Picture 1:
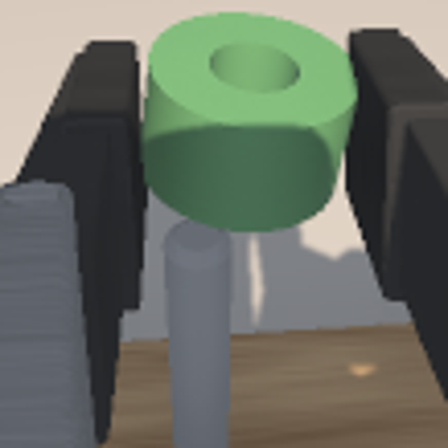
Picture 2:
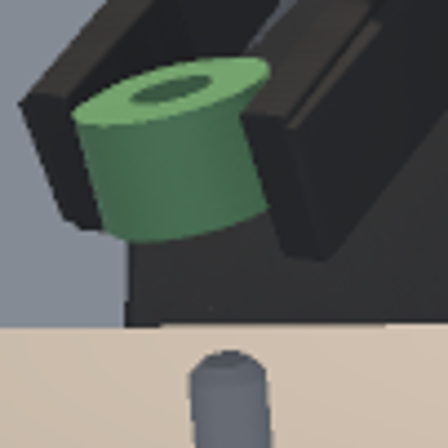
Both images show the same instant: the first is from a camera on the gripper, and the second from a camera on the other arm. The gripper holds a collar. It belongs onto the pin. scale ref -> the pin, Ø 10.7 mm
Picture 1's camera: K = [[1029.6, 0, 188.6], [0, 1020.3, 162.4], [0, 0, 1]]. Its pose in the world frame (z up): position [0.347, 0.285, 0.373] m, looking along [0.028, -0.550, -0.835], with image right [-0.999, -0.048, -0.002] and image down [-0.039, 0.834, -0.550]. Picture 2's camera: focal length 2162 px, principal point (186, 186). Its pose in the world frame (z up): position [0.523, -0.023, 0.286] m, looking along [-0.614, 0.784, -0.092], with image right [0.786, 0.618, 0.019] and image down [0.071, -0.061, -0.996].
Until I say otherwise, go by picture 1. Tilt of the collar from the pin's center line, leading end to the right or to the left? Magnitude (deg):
6.5 degrees left
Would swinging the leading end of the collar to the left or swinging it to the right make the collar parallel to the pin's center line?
Right
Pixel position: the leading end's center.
(237, 167)
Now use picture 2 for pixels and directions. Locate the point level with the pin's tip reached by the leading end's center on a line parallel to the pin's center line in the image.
(213, 341)
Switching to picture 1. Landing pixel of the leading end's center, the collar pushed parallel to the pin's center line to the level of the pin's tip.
(235, 261)
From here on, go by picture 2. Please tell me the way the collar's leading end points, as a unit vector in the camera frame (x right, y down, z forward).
[0.24, 0.93, 0.28]
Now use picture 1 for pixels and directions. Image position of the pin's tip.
(197, 235)
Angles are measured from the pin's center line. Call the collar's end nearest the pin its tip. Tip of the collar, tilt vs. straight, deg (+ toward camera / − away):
5.9°
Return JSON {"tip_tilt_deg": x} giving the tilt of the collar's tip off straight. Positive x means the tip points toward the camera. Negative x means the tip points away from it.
{"tip_tilt_deg": 5.9}
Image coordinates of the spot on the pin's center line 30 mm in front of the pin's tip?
(195, 85)
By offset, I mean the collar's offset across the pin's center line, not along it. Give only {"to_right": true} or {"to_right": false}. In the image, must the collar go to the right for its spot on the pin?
{"to_right": false}
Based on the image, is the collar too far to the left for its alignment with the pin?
No
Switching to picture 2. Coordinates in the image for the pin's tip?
(225, 359)
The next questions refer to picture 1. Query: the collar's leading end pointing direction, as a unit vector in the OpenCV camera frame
[-0.10, 0.78, 0.62]
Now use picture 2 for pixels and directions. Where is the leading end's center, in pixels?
(200, 204)
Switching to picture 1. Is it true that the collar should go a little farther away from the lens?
Yes
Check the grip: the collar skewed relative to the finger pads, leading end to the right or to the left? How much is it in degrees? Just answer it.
8.0 degrees left
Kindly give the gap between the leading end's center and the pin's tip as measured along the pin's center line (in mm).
20
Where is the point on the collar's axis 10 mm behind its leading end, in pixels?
(247, 108)
